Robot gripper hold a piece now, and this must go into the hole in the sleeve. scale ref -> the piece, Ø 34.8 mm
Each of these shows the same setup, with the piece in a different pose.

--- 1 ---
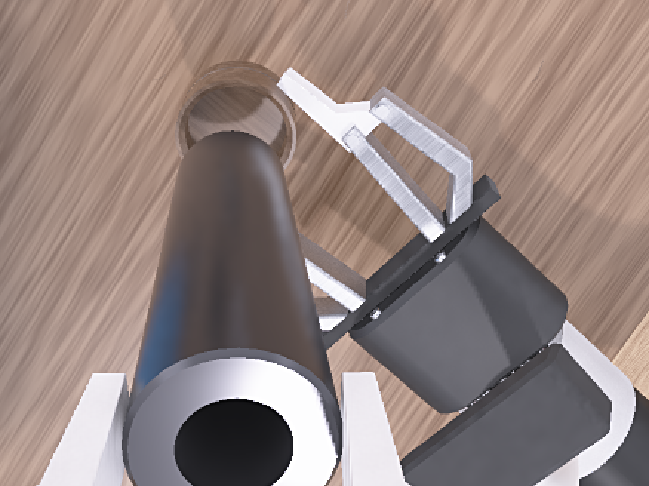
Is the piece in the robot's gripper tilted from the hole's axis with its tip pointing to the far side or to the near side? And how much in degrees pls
8 degrees to the far side
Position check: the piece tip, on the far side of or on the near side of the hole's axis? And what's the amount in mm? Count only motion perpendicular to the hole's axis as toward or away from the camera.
3.5 mm to the far side
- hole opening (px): (235, 137)

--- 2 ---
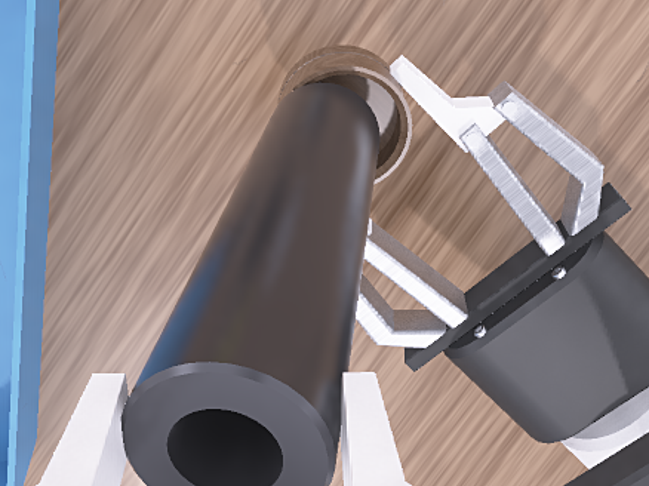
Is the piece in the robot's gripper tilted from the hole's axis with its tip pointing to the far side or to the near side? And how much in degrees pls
2 degrees to the far side
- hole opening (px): (344, 131)

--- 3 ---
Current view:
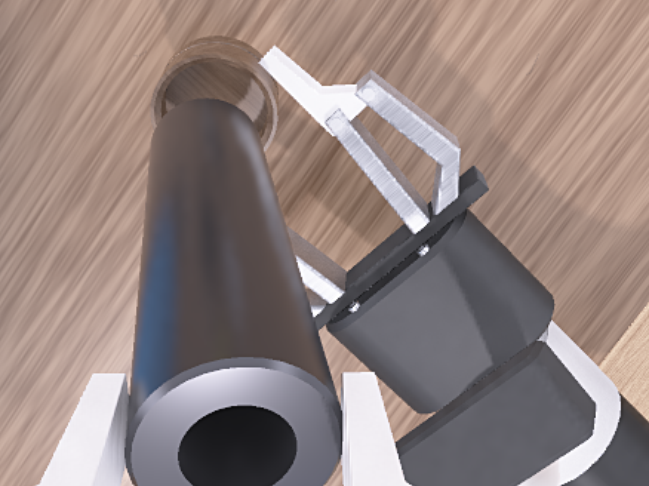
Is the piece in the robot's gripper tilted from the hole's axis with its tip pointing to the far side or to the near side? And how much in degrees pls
5 degrees to the far side
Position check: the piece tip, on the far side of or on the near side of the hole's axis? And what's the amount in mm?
3.7 mm to the far side
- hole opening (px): (214, 116)

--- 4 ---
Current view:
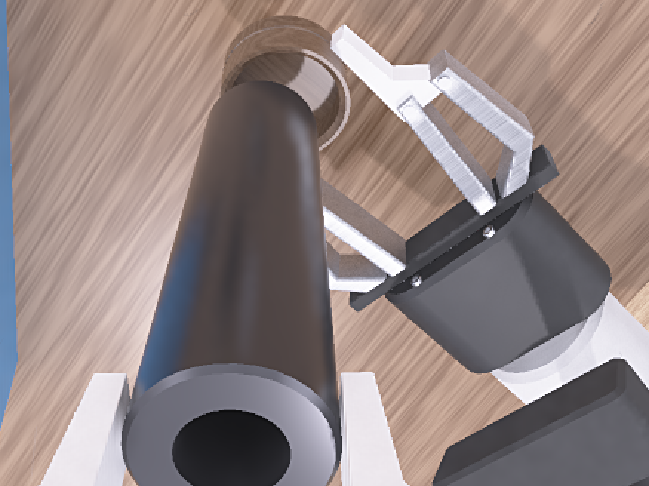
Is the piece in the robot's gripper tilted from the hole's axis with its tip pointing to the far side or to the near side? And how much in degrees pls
11 degrees to the far side
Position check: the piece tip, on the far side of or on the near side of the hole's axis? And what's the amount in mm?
1.6 mm to the far side
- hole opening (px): (284, 105)

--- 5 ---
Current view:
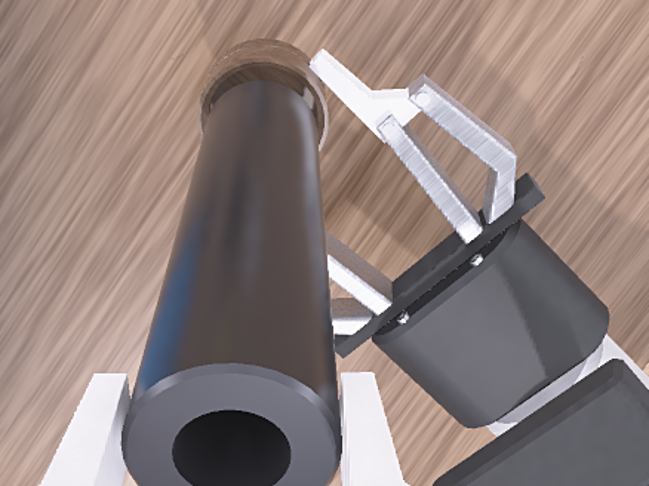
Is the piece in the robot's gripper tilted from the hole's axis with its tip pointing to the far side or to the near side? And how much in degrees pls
0 degrees
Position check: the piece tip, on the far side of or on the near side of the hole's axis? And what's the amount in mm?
0.0 mm
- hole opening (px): (262, 121)

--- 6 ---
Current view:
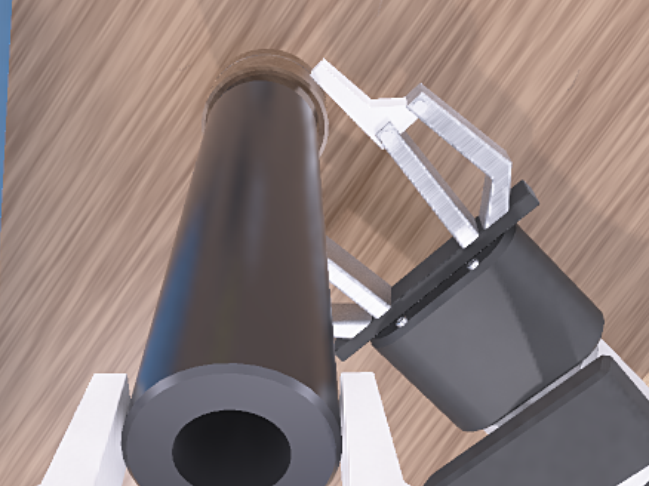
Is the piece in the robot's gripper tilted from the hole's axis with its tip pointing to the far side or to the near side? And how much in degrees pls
1 degree to the near side
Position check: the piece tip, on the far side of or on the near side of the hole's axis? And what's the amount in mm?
4.5 mm to the near side
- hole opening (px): (265, 128)

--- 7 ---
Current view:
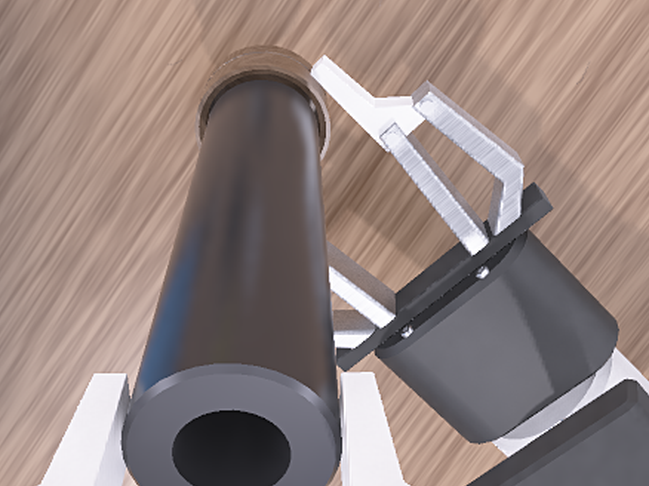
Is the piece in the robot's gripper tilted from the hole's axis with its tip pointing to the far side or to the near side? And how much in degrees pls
0 degrees
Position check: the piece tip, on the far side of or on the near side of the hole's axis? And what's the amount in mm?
0.2 mm to the near side
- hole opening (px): (262, 130)
